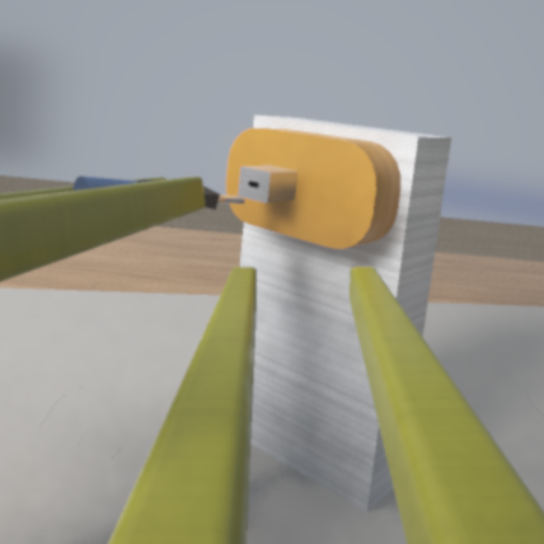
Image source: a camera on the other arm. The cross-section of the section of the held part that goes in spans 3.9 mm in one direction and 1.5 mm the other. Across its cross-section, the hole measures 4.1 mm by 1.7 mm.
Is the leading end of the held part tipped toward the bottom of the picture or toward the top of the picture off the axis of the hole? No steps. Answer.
Down

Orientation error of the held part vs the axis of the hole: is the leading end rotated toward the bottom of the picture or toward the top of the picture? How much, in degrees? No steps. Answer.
Down, 7 degrees

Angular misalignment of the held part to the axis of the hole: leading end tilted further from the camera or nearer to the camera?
Nearer

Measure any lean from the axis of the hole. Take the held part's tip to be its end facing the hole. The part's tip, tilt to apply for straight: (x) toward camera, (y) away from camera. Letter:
y

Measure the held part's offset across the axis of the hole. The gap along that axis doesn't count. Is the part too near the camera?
No

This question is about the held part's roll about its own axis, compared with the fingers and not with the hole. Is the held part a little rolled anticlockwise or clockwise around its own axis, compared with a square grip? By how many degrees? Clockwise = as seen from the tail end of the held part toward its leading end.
Can't tell exactly from this view: probably between 24 degrees clockwise and 9 degrees anticlockwise. I'd look again from closer, or from another side.

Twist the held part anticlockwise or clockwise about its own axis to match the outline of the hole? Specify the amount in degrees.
Hard to tell from this view: somewhere between 0 degrees and 34 degrees anticlockwise. A closer look or another angle would help.

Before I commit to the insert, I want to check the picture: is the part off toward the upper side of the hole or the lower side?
It's off toward the lower side in the picture.

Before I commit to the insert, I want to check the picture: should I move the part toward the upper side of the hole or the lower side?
Move it toward the upper side in the picture.
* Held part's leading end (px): (240, 200)
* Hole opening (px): (253, 184)
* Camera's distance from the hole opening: 16.6 cm
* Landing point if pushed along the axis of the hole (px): (242, 199)
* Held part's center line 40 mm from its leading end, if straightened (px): (119, 211)
